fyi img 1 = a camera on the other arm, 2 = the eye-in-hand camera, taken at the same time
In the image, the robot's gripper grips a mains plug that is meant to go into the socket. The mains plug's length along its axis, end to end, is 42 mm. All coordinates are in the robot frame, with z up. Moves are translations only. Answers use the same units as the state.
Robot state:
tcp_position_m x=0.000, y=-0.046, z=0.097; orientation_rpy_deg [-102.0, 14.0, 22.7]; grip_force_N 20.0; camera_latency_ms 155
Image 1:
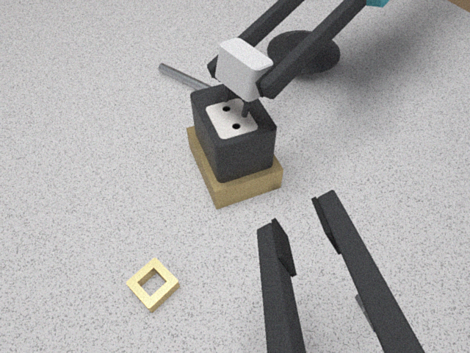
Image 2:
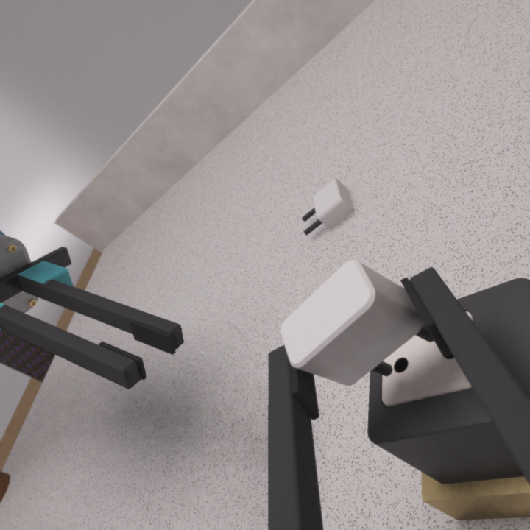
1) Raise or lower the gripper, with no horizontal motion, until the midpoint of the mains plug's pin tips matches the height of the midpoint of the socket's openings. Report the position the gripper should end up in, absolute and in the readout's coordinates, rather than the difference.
x=0.000, y=-0.046, z=0.089
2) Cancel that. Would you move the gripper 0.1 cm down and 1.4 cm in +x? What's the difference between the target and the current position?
x=0.014, y=0.000, z=-0.001
